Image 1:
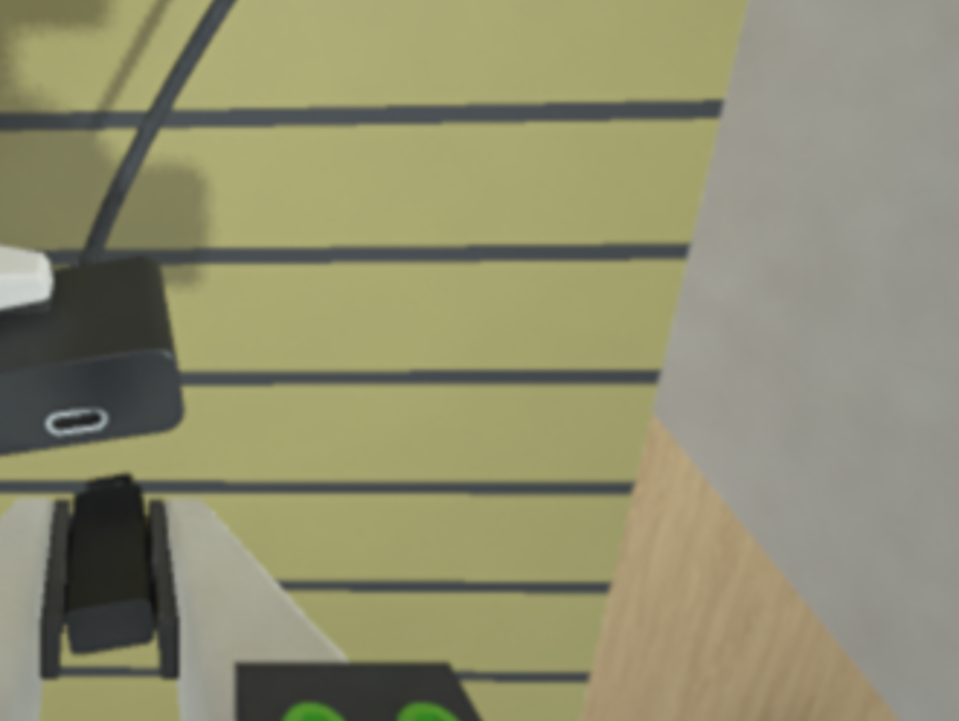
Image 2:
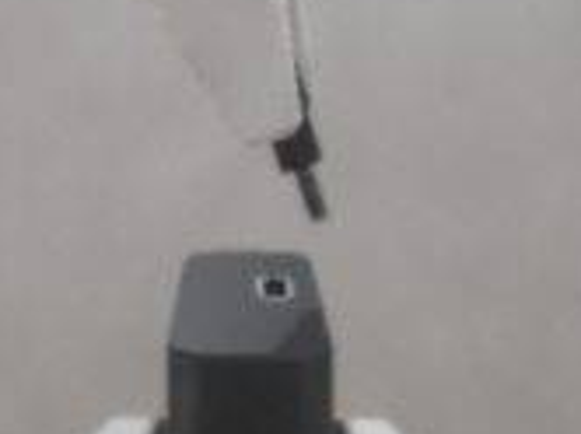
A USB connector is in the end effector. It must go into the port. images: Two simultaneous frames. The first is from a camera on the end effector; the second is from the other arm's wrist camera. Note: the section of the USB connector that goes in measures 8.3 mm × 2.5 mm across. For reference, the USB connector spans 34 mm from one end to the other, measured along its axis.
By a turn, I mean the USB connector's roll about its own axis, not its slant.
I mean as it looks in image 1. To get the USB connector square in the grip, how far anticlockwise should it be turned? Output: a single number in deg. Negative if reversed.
-10
